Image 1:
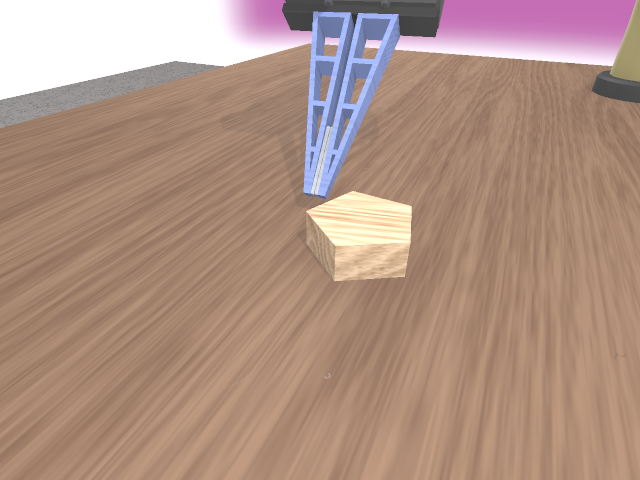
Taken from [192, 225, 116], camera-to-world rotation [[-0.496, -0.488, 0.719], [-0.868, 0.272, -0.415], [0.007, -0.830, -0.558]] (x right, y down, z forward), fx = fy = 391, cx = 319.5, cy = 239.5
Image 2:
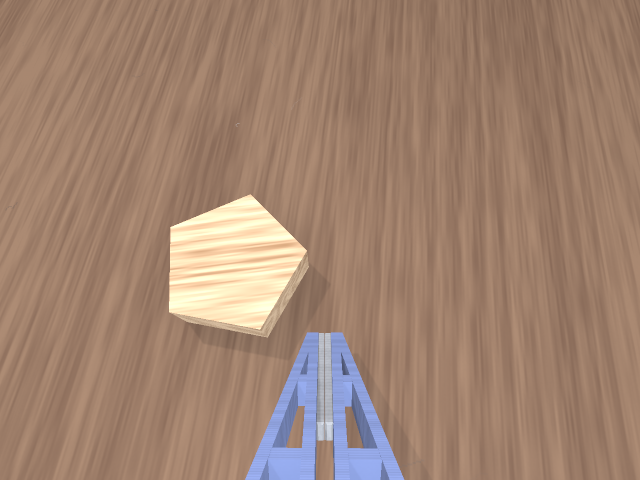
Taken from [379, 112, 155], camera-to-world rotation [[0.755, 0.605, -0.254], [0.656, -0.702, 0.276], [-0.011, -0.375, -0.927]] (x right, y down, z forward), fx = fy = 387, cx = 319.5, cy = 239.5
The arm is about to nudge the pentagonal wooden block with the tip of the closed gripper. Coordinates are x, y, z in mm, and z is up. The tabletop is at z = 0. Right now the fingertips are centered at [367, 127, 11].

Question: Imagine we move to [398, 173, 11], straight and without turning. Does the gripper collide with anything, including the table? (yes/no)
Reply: no
